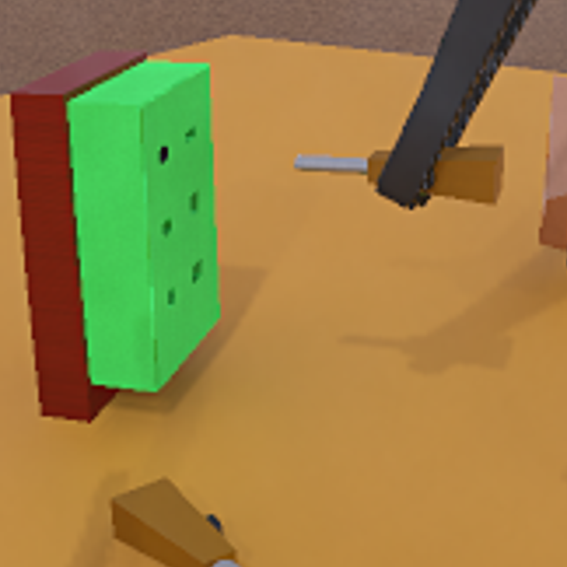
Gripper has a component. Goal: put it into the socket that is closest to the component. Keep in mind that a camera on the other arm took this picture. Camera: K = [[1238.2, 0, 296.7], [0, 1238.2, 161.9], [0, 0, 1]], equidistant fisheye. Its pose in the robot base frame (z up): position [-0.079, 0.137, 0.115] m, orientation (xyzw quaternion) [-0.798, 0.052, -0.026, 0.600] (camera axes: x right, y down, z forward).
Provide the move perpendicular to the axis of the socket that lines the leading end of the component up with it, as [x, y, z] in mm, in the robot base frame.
[-0.1, -0.2, 0.1]
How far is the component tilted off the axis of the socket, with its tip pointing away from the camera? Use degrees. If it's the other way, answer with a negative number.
0
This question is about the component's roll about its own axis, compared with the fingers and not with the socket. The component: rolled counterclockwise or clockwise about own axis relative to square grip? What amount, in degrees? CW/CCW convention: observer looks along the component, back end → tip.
Can't tell exactly from this view: somewhere between 13 degrees clockwise and 53 degrees counterclockwise. I'd look again from closer, or from another side.
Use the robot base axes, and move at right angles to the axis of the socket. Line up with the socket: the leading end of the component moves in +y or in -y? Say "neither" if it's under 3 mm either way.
neither
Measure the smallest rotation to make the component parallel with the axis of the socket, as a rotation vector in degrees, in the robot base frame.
[0, 0, 0]
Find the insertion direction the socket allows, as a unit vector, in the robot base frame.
[-0.93, 0.38, 0.00]
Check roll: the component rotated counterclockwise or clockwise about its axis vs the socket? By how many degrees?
Can't tell exactly from this view: probably between 23 degrees clockwise and 44 degrees counterclockwise. A closer look or another angle would help.
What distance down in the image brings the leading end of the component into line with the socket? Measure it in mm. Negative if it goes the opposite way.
0.0
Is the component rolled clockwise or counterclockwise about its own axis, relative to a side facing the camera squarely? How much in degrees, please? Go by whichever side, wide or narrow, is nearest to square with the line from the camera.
Unclear from this view: somewhere between 5 degrees clockwise and 62 degrees counterclockwise. A closer look or another angle would help.
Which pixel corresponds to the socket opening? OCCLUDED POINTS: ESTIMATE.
(163, 154)
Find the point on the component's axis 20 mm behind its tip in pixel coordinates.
(406, 168)
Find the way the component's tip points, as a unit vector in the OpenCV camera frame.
[-0.96, -0.06, 0.27]
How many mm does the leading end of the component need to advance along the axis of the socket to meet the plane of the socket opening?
26.0 mm
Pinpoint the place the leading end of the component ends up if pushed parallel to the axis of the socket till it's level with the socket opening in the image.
(163, 154)
